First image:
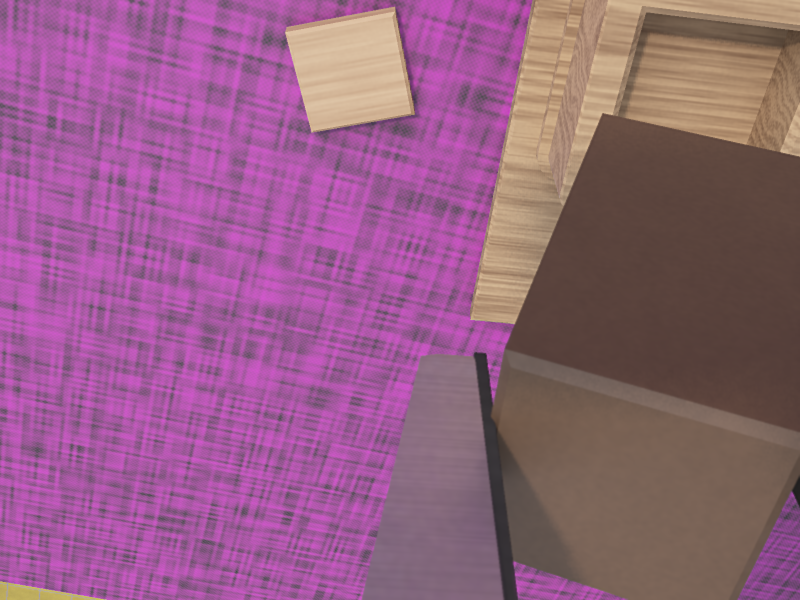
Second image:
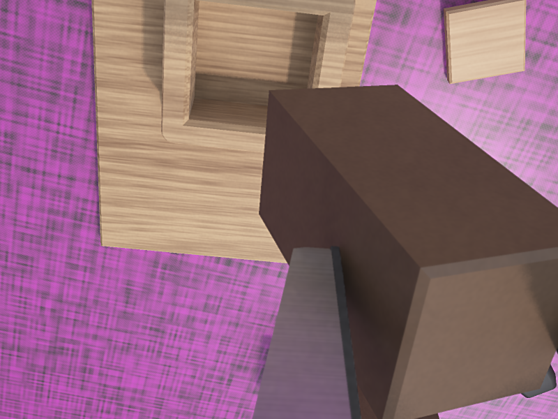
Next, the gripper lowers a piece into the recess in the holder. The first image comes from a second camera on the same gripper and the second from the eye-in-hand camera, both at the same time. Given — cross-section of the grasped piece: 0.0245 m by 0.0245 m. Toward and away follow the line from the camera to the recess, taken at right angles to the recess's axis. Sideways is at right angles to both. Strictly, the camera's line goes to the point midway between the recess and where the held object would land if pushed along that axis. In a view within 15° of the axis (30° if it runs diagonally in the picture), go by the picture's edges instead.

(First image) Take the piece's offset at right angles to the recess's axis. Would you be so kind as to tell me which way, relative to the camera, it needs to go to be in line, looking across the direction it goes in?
Away from the camera
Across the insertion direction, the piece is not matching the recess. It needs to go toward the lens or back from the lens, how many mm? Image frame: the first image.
Back from the lens, 9.3 mm.
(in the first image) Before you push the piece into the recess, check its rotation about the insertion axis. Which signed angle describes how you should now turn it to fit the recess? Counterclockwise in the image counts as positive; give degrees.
-2°
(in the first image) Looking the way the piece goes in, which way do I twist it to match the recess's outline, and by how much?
Clockwise, 2°
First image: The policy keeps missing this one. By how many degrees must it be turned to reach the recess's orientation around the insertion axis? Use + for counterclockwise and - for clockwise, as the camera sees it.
-2°
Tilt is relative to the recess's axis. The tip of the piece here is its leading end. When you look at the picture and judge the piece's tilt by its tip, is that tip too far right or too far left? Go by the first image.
The tip is too far right.
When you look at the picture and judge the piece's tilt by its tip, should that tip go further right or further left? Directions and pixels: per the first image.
The tip should go further left.
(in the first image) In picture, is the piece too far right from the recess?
No
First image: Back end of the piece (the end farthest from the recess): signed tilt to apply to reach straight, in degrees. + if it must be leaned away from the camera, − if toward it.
12°
